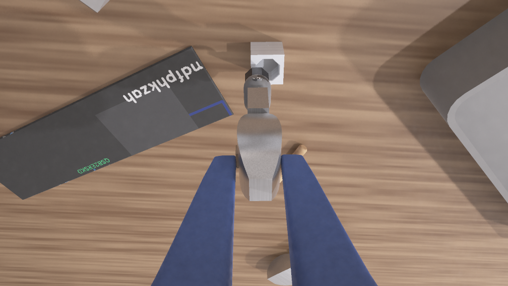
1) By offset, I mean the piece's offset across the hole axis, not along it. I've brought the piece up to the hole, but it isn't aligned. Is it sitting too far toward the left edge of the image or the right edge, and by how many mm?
The left edge, 3.9 mm

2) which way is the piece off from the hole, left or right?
left

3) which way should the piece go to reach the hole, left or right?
right

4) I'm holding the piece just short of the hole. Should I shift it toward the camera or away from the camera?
I should shift it toward the camera.

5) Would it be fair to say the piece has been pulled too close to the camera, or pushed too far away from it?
pushed
